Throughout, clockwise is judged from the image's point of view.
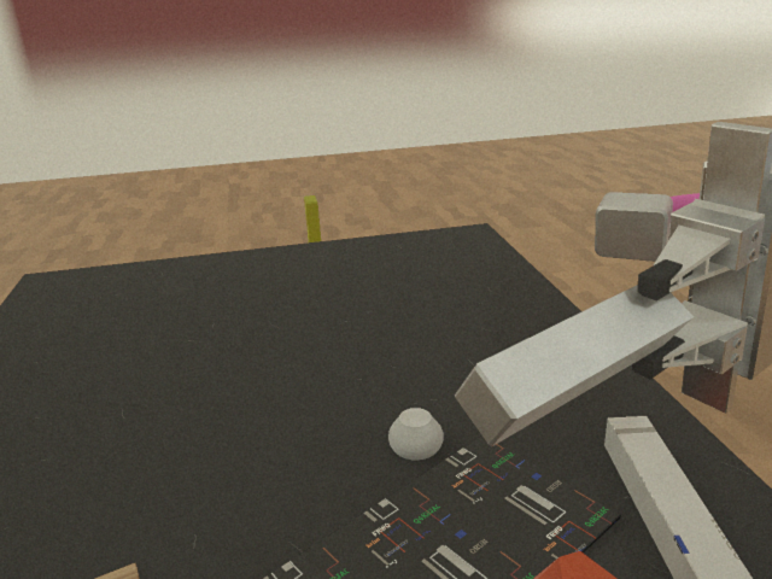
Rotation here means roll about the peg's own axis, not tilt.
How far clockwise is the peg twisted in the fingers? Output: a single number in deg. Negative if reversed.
32
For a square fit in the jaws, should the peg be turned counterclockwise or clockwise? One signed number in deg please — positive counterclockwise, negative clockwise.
32
